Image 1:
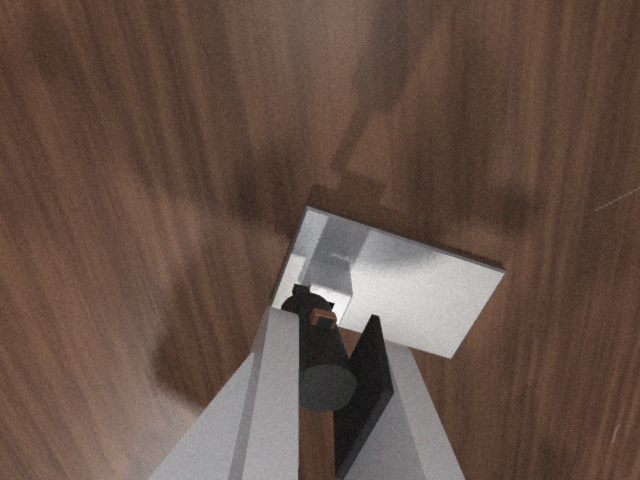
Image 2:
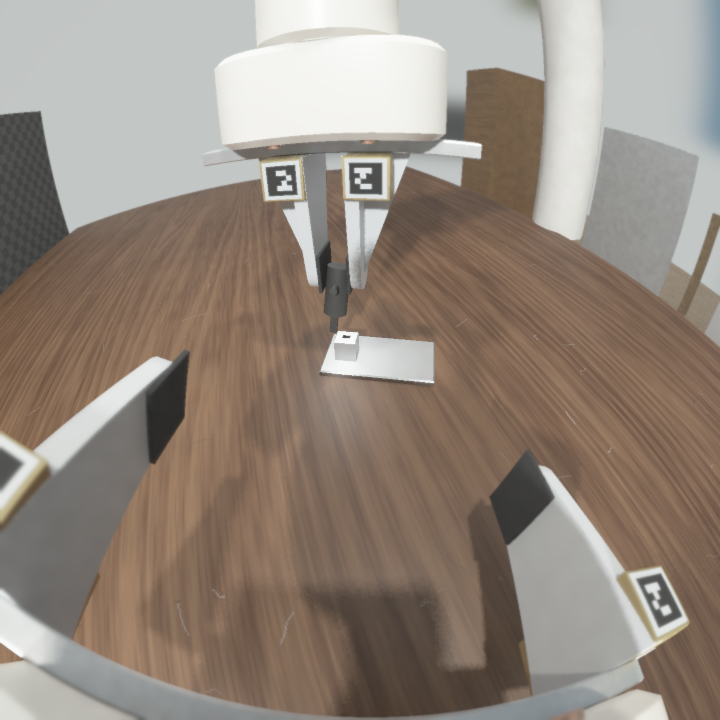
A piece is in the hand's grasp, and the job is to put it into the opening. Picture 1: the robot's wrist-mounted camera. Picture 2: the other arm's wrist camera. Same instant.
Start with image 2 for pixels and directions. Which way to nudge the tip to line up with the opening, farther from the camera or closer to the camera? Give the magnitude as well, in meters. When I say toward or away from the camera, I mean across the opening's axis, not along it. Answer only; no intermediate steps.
Closer, 0.0045 m

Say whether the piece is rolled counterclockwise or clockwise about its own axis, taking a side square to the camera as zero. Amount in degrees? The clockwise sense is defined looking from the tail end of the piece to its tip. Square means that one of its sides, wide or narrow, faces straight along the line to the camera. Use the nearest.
Unclear from this view: probably between 44° clockwise and 10° counterclockwise. I'd look again from closer, or from another side.

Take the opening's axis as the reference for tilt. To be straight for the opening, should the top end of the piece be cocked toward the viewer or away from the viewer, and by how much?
Toward the viewer, 6°

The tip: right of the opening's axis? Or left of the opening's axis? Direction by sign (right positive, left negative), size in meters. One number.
-0.0064

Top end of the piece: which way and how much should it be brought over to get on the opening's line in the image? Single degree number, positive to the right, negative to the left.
-9°

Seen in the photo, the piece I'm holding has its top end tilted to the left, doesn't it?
No
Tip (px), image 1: (300, 288)
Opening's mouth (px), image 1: (325, 305)
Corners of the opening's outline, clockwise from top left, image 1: (319, 298), (335, 303), (331, 311), (315, 307)
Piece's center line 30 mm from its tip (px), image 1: (320, 370)
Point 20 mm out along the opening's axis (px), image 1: (326, 363)
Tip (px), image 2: (333, 331)
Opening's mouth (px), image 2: (346, 336)
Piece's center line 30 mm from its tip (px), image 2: (338, 275)
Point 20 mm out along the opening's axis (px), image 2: (344, 301)
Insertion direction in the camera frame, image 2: [0.02, 0.77, 0.64]
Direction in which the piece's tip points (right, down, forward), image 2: [-0.12, 0.83, 0.55]
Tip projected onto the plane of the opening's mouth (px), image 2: (333, 332)
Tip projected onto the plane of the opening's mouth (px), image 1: (300, 287)

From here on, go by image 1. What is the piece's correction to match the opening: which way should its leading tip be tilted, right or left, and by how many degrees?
Right, 9 degrees

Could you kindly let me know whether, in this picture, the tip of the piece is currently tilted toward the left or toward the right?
The tip is tilted toward the left.

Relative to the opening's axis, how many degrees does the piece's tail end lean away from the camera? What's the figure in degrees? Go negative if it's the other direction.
-5

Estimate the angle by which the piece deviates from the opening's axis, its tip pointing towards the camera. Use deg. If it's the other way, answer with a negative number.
-5
